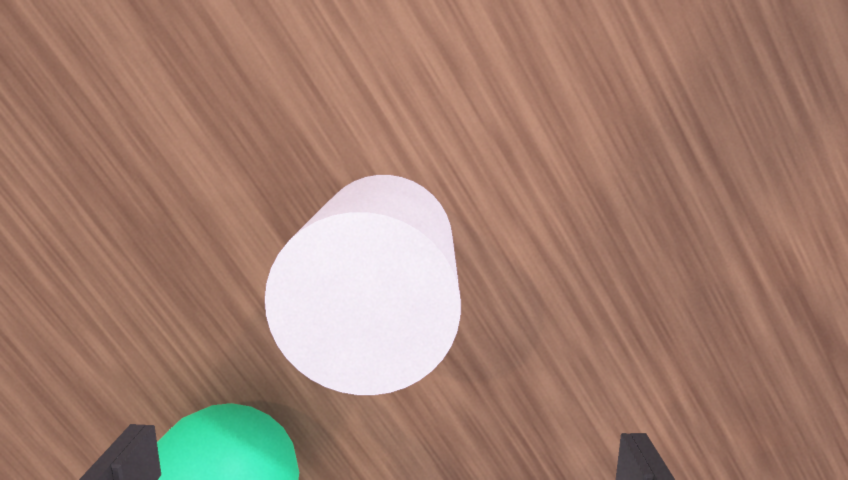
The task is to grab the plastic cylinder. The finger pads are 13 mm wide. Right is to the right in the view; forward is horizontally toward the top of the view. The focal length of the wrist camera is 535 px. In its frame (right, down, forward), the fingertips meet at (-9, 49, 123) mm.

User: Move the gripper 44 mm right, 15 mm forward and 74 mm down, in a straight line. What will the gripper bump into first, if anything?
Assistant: The plastic cylinder

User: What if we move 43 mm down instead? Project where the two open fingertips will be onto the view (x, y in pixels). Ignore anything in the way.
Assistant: (228, 360) and (570, 365)

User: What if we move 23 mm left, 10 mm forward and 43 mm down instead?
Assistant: (152, 330) and (497, 335)
